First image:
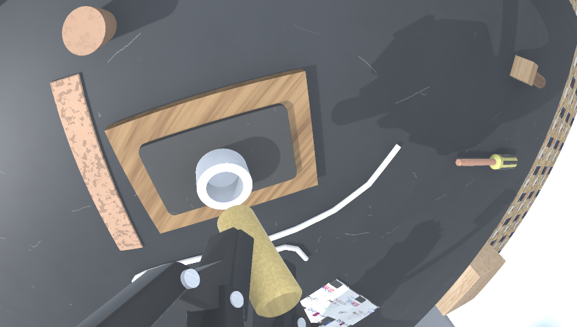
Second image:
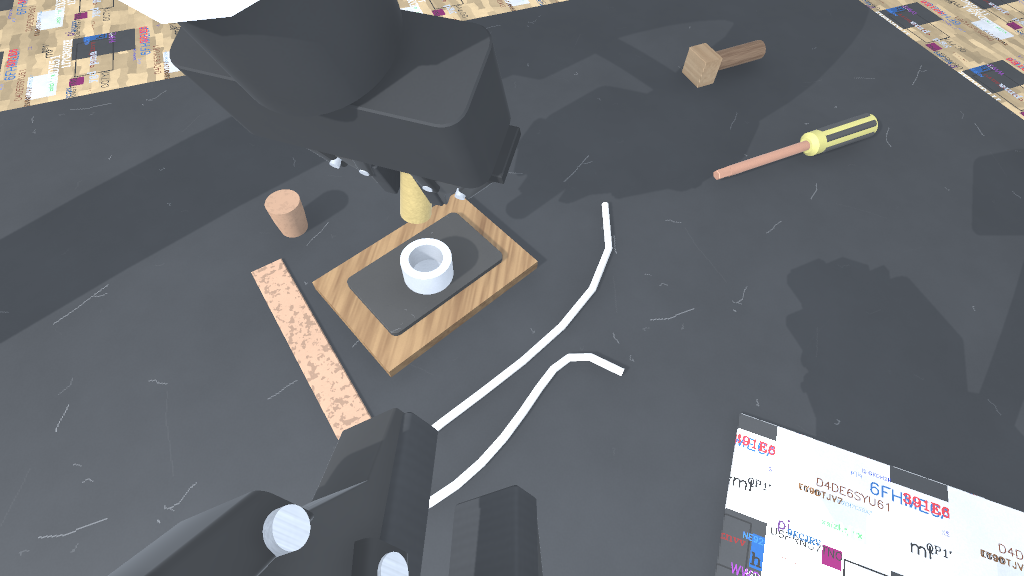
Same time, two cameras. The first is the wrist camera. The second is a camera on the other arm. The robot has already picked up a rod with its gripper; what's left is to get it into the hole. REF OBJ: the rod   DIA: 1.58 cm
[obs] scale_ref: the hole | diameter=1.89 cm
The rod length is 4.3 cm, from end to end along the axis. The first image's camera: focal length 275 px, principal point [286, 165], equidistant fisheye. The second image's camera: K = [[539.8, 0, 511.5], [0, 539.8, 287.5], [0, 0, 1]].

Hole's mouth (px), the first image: [224, 187]
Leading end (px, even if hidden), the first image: [235, 218]
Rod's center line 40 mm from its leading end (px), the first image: [277, 298]
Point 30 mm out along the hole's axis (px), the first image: [234, 229]
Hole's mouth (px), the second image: [425, 258]
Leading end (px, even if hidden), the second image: [415, 214]
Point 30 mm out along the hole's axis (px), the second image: [419, 222]
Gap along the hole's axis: 30 mm
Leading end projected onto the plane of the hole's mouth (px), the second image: [422, 250]
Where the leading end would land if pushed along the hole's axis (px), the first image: [225, 177]
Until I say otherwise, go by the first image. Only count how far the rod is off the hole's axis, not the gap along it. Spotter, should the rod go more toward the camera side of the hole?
No
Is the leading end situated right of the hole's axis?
Yes
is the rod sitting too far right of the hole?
yes
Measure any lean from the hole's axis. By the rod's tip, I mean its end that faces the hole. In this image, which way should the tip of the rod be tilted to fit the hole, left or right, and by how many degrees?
Right, 9 degrees
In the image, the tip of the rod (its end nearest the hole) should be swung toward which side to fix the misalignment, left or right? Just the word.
right
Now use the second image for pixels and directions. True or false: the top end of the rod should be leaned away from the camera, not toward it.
False
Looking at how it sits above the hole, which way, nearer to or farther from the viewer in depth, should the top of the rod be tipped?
Toward the viewer
